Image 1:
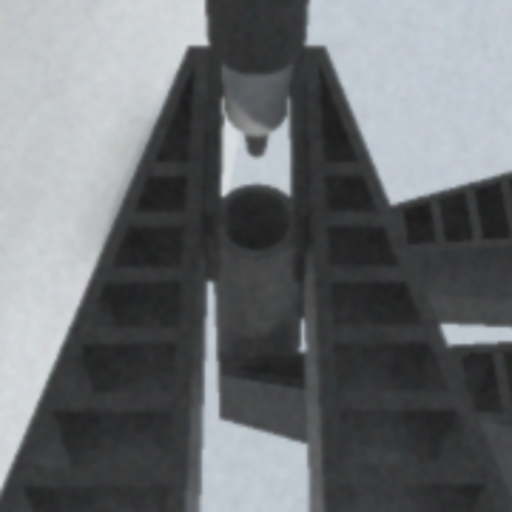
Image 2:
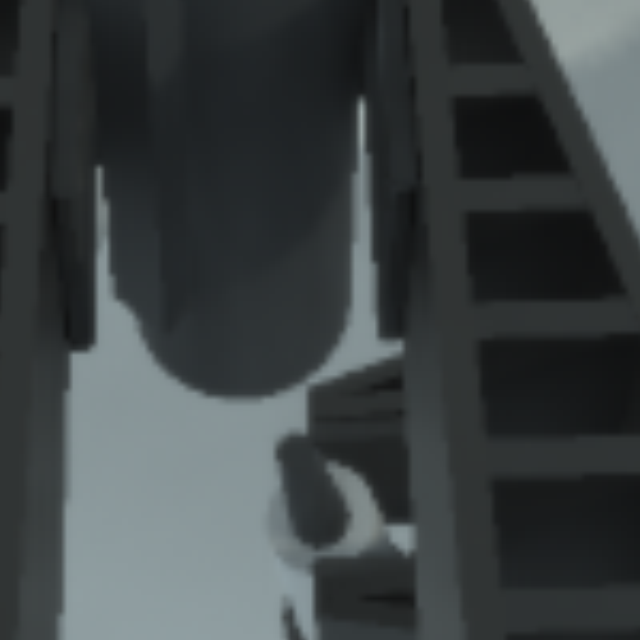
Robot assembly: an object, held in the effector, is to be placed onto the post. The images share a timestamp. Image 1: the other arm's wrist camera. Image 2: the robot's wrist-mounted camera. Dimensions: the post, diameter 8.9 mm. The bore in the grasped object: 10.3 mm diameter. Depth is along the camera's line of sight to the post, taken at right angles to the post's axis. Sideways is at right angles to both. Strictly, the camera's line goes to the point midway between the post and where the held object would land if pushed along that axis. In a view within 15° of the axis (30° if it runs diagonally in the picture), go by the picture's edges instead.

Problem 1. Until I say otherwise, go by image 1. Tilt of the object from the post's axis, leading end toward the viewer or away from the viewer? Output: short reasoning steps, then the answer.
Leading end at [256, 220]
30 mm back along its center line: [255, 324]
If it were straight, that would be at [256, 294]
The difference has a component of 31.2 px toward the viewer
At about 5.85 px/mm, that's 31.2 / 5.85 = 5.3 mm
Its rear end leans asin(5.3 / 30) = 10° that way, so its leading end points away from the viewer
Answer: Away
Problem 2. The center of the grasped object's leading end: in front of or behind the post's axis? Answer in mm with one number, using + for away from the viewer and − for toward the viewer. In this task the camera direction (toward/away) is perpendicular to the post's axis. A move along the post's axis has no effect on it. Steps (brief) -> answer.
Image 1: leading end at [256, 220], post at [256, 148]
Image 2: leading end at [242, 298], post at [294, 451]
Let g be the gap along the axis, d the offset away from image 1's camera, and s the offset to the right in image 1
s ≈ 0.0 mm
In image 1 it looks 10.5 mm out along the axis: 0.47 g - 0.89 d = 10.5
In image 2 it looks 9.4 mm out along the axis: 0.44 g + 0.29 d - 0.85 s = 9.4
Solving: g = 21.6 mm, d = -0.4 mm
Answer: -0.4
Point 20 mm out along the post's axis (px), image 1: [256, 212]
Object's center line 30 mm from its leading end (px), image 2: [238, 23]
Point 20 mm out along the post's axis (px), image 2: [240, 311]
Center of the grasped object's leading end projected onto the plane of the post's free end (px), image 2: [301, 450]
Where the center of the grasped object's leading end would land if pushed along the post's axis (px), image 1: [256, 151]
